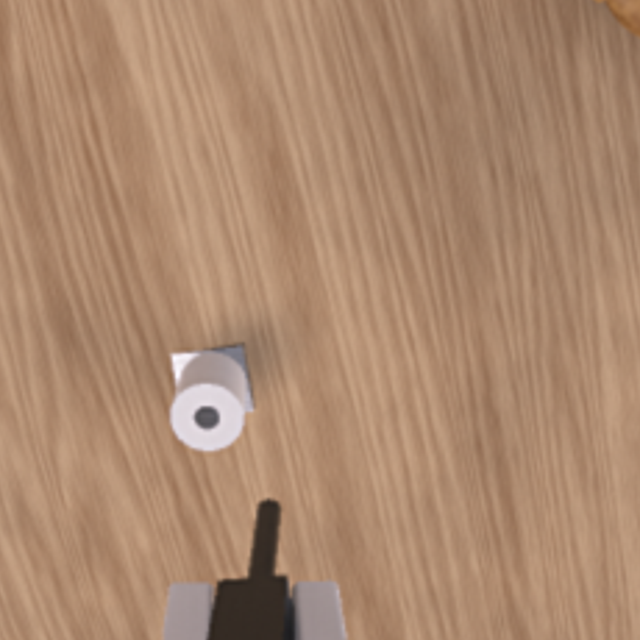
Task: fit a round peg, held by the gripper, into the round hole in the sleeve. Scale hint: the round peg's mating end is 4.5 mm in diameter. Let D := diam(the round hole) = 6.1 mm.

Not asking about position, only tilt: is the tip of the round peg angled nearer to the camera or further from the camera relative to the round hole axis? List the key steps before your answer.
If it were straight, the round peg would be seen about 27° from end-on
It's seen about 29° from end-on
Its tail end leans 29 - 27 = 2° further from the camera, so its tip points nearer to the camera
Final answer: Nearer

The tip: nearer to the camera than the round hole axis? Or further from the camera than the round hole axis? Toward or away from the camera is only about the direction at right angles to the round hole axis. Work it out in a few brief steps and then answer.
Tip at [269, 509], round hole at [207, 417]
Gap along the axis ≈ 56.0 mm
Pushed straight in, it lands at [270, 397]
Its miss has a component of 25.6 px nearer to the camera
Scale that way ≈ 4.01 px/mm
Offset = 25.6 / 4.01 = 6.4 mm
Final answer: Nearer

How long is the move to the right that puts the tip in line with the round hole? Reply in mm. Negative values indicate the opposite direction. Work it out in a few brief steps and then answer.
Tip at [269, 509], round hole at [207, 417]
Gap along the axis ≈ 56.0 mm
Pushed straight in, it lands at [270, 397]
Its miss has a component of 61.5 px to the right
Scale that way ≈ 4.42 px/mm
Offset = 61.5 / 4.42 = 13.9 mm
Final answer: -13.9

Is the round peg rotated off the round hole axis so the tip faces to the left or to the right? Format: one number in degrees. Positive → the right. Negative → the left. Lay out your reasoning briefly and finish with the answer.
Tip at [269, 509]
30 mm back along its center line: [258, 600]
If it were straight, that would be at [268, 596]
The difference has a component of 9.3 px to the left
At about 6.6 px/mm, that's 9.3 / 6.6 = 1.4 mm
Its tail end leans asin(1.4 / 30) = 3° that way, so its tip points to the right
Final answer: 3

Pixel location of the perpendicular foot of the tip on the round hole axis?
[188, 533]
